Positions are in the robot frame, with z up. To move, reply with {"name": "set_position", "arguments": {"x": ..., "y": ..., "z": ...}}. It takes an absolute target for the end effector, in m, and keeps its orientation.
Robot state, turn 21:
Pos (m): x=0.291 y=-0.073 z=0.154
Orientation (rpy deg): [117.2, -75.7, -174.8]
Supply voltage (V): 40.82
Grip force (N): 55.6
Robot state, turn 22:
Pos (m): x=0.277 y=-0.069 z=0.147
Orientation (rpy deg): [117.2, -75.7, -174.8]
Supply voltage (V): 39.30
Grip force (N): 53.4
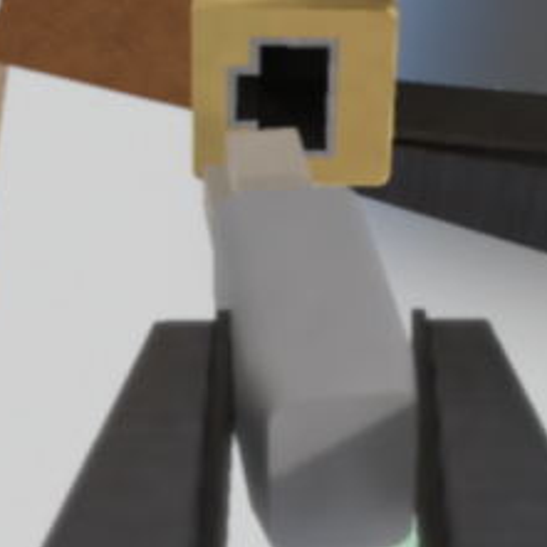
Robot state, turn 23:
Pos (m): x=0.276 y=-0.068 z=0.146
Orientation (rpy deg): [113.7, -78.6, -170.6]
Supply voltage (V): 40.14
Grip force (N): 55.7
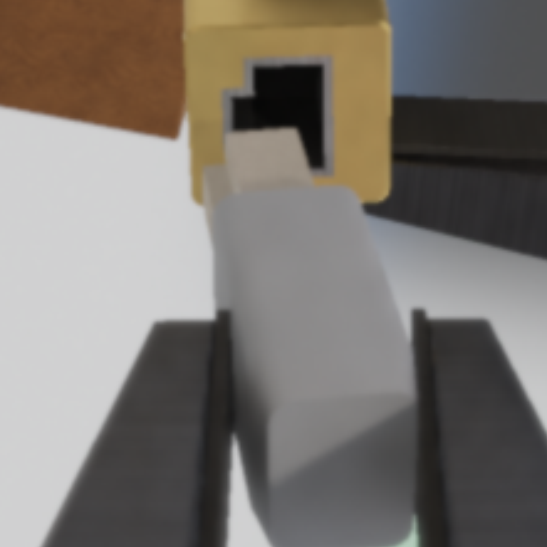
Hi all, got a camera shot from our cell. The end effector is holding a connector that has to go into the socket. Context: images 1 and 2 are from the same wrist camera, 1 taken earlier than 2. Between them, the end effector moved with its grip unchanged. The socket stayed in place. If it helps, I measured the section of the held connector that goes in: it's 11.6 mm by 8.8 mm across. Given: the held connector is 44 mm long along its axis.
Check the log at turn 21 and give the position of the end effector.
x=0.291 y=-0.073 z=0.154
